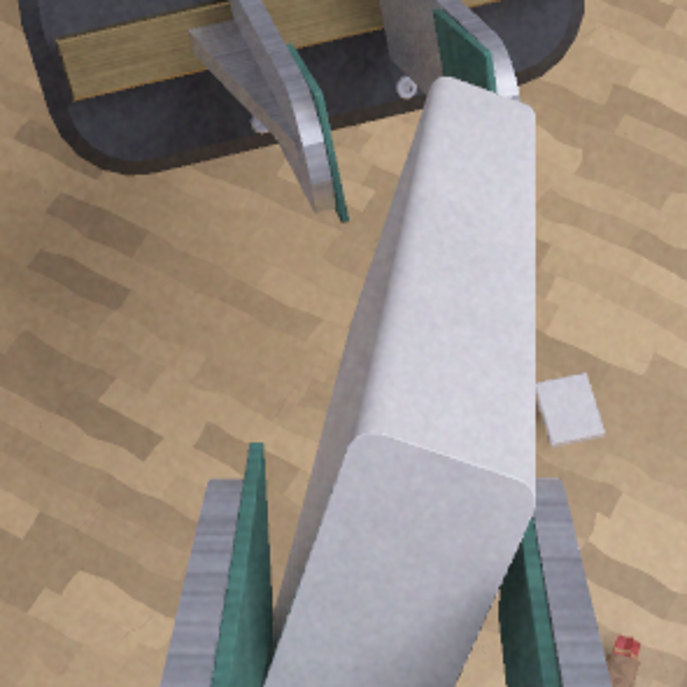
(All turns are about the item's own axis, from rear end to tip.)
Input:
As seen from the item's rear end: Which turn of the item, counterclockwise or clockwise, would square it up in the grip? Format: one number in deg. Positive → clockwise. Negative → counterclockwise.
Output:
-18.1
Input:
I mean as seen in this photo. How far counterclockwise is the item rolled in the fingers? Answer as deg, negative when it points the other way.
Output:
-18.1
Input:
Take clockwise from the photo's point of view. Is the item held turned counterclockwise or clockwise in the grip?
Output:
Clockwise
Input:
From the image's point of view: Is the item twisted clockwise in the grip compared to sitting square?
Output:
Yes
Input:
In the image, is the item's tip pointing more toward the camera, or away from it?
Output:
Away
